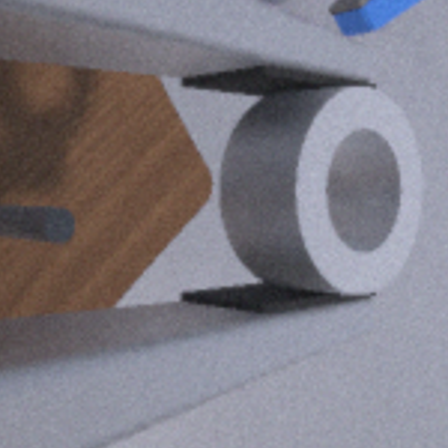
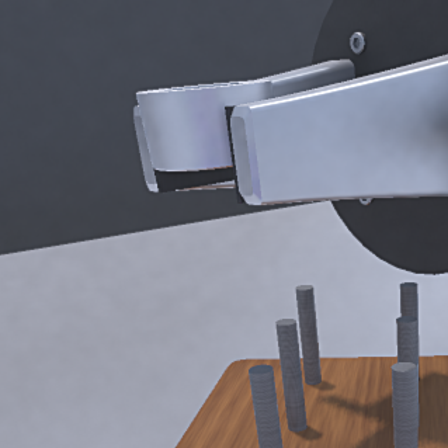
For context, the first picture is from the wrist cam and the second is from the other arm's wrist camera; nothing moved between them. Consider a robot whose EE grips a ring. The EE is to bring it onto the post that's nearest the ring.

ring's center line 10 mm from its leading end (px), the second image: [208, 105]
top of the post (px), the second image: [260, 369]

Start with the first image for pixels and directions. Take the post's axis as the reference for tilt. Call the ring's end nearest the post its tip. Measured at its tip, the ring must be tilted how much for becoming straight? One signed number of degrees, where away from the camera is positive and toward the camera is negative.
+2.4°
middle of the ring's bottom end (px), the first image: [287, 189]
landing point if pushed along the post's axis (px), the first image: [99, 188]

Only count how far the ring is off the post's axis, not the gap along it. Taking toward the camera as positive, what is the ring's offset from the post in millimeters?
-8 mm

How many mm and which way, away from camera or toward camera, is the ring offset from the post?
8 mm away from the camera.
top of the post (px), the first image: [60, 225]
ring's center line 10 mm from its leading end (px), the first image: [345, 190]
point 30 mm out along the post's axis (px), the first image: [154, 232]

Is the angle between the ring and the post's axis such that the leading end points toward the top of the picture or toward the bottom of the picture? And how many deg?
up, 0.7°
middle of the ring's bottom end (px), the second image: [218, 160]
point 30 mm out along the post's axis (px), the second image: [244, 247]
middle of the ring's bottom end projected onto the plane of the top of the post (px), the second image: [250, 386]

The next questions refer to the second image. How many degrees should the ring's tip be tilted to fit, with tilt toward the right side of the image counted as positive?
-2.4°
